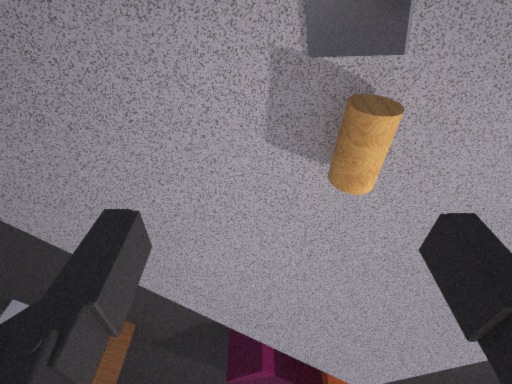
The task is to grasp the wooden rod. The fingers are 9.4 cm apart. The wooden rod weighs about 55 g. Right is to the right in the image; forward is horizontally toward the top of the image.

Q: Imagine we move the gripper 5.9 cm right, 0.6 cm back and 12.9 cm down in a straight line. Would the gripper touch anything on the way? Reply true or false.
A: false
